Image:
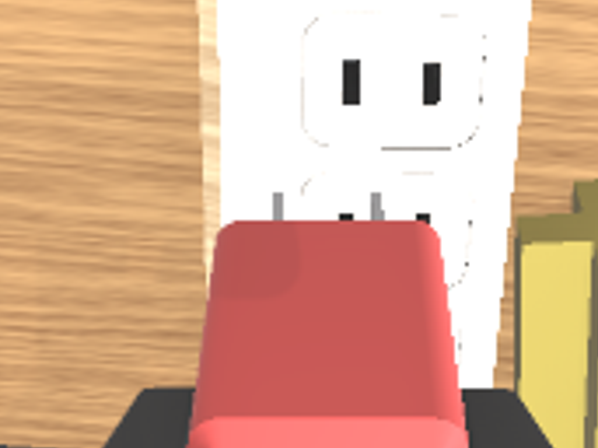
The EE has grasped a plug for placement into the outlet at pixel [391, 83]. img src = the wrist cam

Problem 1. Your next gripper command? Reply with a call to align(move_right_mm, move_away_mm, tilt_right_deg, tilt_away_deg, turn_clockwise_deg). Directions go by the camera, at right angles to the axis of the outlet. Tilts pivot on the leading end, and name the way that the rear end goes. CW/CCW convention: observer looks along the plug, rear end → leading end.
align(10.2, 1.4, 0, 0, 1)
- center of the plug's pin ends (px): (327, 210)
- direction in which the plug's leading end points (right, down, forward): [0.02, -0.53, 0.85]
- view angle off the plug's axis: 29 degrees
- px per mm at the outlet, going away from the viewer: 5.9
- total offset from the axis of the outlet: 10.3 mm
